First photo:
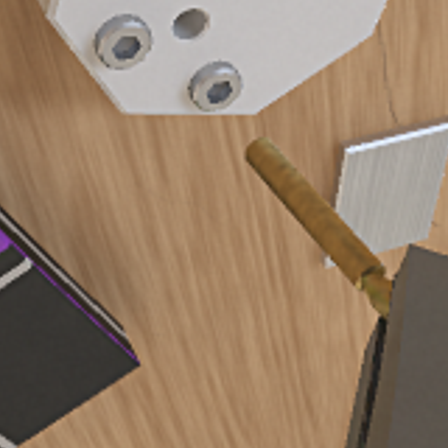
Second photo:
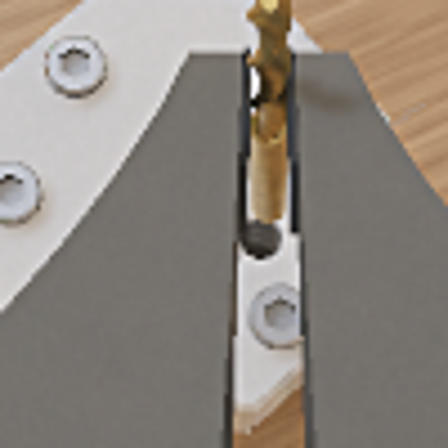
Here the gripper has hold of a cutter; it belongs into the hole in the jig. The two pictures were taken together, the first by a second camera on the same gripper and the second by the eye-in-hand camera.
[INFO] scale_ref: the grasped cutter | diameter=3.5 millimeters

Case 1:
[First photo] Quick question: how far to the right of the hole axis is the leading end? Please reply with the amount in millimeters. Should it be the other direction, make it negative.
-1.5
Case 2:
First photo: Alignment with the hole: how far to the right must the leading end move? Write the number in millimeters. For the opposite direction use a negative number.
1.5
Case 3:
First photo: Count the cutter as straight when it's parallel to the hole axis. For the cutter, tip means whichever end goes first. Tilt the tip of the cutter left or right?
Right
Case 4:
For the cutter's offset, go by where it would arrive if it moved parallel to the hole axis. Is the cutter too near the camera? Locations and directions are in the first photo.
Yes
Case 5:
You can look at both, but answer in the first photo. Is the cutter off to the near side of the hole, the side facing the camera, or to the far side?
near
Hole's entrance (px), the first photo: [190, 26]
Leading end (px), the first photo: [257, 148]
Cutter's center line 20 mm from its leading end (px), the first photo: [361, 267]
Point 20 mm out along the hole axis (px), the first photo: [258, 125]
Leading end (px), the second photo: [268, 206]
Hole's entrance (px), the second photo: [261, 238]
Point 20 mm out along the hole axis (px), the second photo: [272, 191]
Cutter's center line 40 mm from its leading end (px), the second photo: [268, 39]
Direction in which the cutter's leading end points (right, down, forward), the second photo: [0.00, 0.37, 0.93]
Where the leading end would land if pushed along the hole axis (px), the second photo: [255, 263]
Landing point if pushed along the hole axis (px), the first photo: [172, 20]
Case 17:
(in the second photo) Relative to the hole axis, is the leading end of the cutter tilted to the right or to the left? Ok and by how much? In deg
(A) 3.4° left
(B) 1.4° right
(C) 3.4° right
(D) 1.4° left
C
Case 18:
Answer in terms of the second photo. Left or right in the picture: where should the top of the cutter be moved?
Right
